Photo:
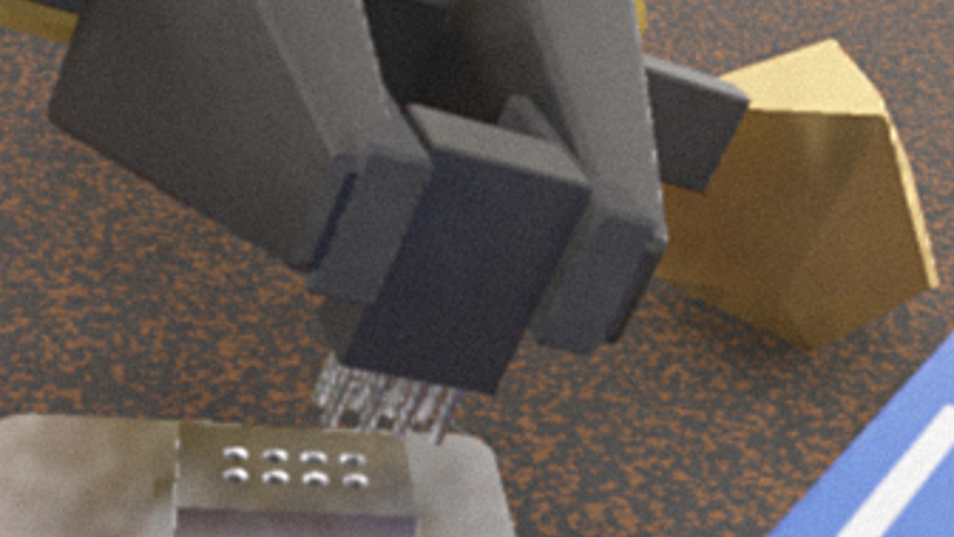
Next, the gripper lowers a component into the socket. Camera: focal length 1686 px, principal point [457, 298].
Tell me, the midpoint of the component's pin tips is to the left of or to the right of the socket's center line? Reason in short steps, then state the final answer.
Bottom at [376, 420], socket at [295, 468]
Gap along the axis ≈ 4.1 mm
Pushed straight in, it lands at [371, 459]
Its miss has a component of 74.7 px right
Scale that way ≈ 11.27 px/mm
Offset = 74.7 / 11.27 = 6.6 mm
Final answer: right
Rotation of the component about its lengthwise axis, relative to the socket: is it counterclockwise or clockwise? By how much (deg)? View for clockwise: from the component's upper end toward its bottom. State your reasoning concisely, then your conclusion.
Across its bottom, its midline runs from [317, 410] to [433, 431]
Matched to the socket, that would run from [315, 402] to [436, 438]
So it's rolled about 12° counterclockwise
Final answer: counterclockwise, 12°
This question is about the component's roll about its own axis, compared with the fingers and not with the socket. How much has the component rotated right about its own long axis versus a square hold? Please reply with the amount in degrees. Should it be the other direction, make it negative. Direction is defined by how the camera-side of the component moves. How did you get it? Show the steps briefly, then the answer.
Across its bottom, its midline runs from [317, 410] to [433, 431]
Square in the fingers, that would run from [316, 409] to [433, 431]
So it's rolled about 1° right
Final answer: 1
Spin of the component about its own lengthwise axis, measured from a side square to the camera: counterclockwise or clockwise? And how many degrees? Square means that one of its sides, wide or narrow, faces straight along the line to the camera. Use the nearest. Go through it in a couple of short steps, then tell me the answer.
Across its bottom, its midline runs from [317, 410] to [433, 431]
Square to the camera, that would run from [316, 394] to [435, 447]
So it's rolled about 29° counterclockwise
Final answer: counterclockwise, 29°
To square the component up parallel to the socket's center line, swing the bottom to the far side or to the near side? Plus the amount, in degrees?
far side, 2°
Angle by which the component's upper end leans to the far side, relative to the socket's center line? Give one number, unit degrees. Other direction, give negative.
2
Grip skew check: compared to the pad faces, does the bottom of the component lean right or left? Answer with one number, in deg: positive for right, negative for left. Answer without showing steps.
0
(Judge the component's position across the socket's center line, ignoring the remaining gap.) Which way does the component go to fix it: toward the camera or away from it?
Toward the camera, 2.7 mm.
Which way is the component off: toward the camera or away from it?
Away from the camera, 2.7 mm.
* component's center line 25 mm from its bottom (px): [487, 176]
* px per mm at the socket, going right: 11.4
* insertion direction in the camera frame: [-0.13, 0.89, 0.44]
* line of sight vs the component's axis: 63°
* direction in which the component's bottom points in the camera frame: [-0.39, 0.84, 0.38]
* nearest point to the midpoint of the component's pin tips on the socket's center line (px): [299, 428]
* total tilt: 15°
